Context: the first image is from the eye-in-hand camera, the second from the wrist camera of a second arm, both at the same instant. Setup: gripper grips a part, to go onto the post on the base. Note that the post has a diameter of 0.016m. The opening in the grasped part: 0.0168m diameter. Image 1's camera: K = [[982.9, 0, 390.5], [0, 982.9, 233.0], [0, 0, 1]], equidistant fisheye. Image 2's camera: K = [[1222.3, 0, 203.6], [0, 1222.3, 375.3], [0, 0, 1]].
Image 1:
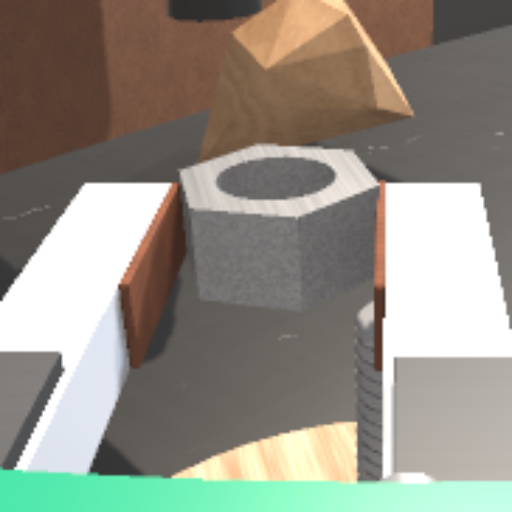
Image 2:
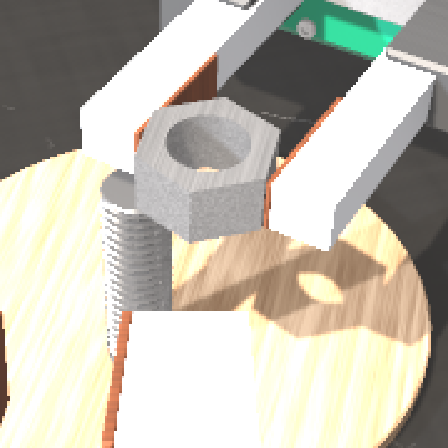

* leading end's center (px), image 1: (281, 265)
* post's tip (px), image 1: (407, 318)
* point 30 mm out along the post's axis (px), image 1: (409, 121)
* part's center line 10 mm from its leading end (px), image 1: (277, 201)
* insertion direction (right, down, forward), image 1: [0.00, 0.91, 0.42]
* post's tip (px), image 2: (136, 187)
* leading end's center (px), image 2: (206, 195)
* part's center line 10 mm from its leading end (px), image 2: (207, 157)
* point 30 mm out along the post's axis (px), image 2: (133, 68)
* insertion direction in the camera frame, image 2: [-0.02, 0.65, 0.76]
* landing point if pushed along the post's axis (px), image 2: (205, 223)
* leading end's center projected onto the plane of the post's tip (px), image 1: (283, 311)
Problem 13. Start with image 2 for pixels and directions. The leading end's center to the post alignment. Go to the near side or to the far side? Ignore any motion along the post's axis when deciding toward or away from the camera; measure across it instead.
far side
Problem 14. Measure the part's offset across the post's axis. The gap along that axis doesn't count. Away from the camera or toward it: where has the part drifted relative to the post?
Toward it
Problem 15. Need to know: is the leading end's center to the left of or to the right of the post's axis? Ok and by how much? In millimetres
right, 15 mm
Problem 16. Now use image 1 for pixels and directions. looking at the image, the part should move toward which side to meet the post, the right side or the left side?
the right side
